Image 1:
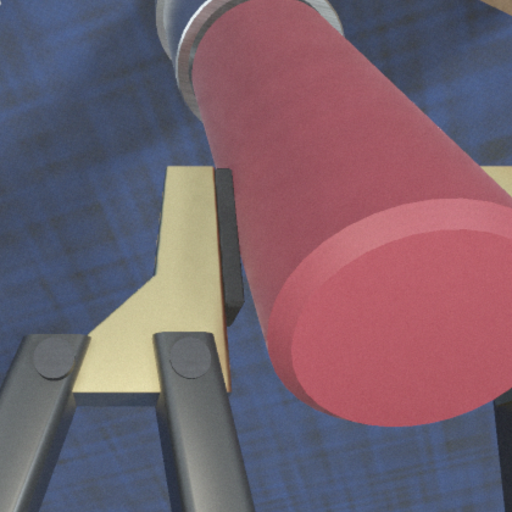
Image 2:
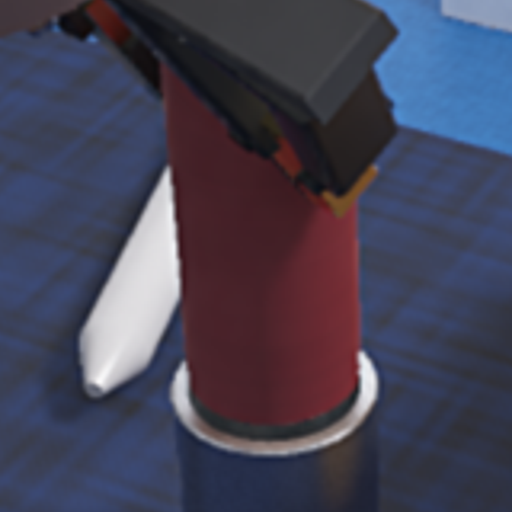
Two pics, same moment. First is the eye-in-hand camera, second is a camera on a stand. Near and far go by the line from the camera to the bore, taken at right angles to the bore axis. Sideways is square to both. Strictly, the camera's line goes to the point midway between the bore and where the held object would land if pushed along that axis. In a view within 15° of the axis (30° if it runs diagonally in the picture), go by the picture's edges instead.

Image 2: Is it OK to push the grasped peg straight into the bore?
Yes. It's lined up and straight, so slide it straight in.
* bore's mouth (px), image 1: x=260, y=64
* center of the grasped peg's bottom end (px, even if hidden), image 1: x=262, y=67
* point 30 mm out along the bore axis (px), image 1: x=294, y=122
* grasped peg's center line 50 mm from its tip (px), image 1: x=333, y=186
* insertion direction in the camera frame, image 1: [0.00, -0.51, 0.86]
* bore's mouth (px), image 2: x=274, y=385
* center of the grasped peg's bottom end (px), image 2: x=274, y=377
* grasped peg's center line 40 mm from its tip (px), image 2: x=263, y=183
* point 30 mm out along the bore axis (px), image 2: x=266, y=242
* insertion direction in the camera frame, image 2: [0.04, 0.78, 0.62]
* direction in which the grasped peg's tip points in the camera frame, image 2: [0.04, 0.78, 0.62]
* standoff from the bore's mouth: 1.8 mm
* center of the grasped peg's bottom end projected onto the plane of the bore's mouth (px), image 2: x=274, y=385
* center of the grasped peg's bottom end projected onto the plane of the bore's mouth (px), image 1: x=261, y=64
